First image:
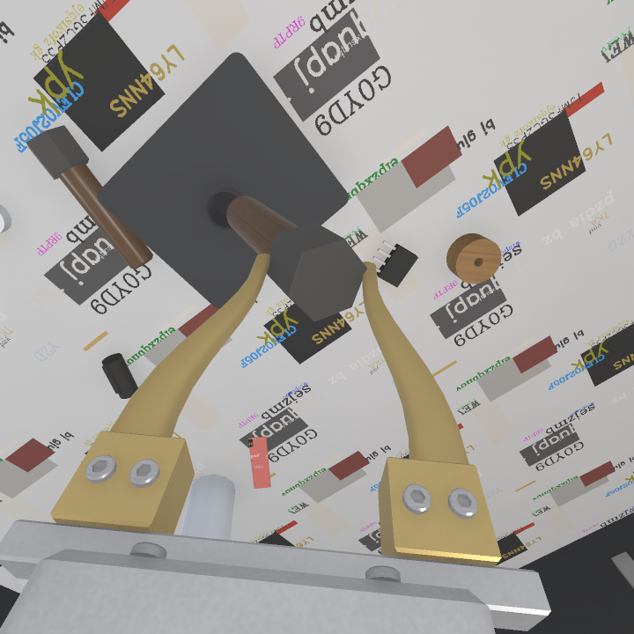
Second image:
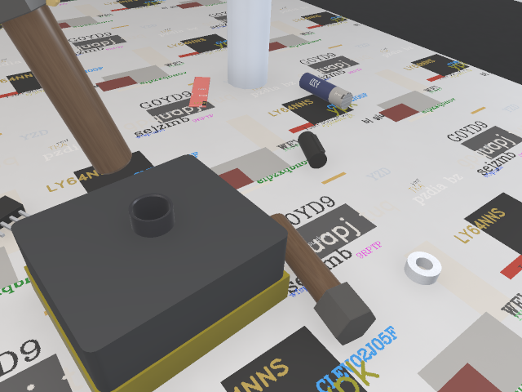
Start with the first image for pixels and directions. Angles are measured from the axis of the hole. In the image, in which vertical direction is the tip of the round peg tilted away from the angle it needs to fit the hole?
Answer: Up

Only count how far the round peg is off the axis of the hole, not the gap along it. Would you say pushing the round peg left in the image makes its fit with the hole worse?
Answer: No

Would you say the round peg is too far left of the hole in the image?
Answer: No

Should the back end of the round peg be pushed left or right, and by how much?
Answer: Left, 19°

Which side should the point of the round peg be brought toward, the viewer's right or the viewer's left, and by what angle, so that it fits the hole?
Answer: The viewer's right, 19°

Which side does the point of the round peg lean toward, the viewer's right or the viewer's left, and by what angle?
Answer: The viewer's left, 19°

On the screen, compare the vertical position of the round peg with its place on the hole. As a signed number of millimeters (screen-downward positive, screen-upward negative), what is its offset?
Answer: -4.1 mm

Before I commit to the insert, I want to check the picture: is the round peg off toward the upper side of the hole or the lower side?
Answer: It's off toward the upper side in the picture.

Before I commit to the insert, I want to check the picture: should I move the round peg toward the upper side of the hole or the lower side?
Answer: Move it toward the lower side in the picture.
